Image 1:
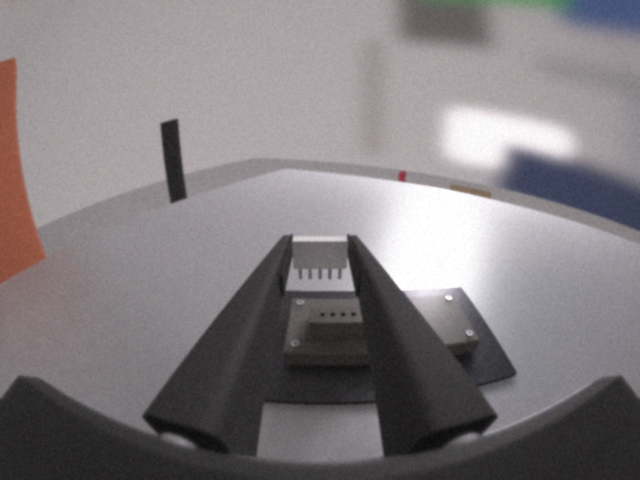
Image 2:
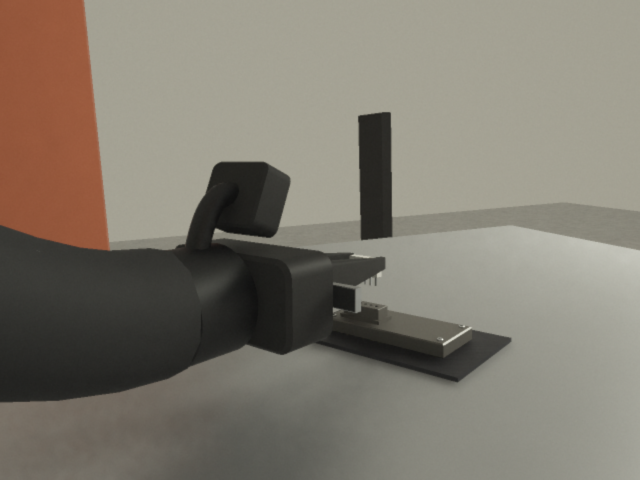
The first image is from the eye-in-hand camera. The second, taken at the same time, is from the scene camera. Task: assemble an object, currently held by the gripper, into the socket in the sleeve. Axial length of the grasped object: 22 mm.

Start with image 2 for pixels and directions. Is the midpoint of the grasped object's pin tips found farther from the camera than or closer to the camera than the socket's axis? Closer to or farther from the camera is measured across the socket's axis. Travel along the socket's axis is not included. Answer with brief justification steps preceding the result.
Image 2: bottom at (365, 284), socket at (365, 304)
Image 1: bottom at (319, 278), socket at (343, 314)
Let g be the gap along the axis, d the offset away from image 2's camera, and s the offset to the right in image 2
s ≈ 0.3 mm
In image 2 it looks 15.8 mm out along the axis: 0.96 g + 0.29 d = 15.8
In image 1 it looks -13.1 mm across the axis (right is positive): -0.67 d + 0.74 s = -13.1
Solving: g = 10.5 mm, d = 19.9 mm
So: farther

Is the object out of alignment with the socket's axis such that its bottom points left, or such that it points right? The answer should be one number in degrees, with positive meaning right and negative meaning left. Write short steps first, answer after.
Bottom at (365, 284)
20 mm back along its center line: (365, 259)
If it were straight, that would be at (364, 259)
The difference has a component of 0.7 px right
At about 1.27 px/mm, that's 0.7 / 1.27 = 0.6 mm
Its rear end leans asin(0.6 / 20) = 2° that way, so its bottom points left
So: -2
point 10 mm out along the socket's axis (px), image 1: (344, 298)
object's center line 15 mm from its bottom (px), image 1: (319, 252)
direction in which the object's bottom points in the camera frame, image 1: [0.00, 0.92, 0.39]
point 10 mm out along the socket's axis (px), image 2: (364, 291)
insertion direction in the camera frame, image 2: [0.03, 0.98, 0.18]
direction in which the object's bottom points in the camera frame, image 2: [0.01, 0.99, 0.15]
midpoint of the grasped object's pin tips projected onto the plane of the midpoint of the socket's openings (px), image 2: (365, 296)
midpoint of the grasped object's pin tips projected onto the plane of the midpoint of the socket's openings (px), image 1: (320, 294)
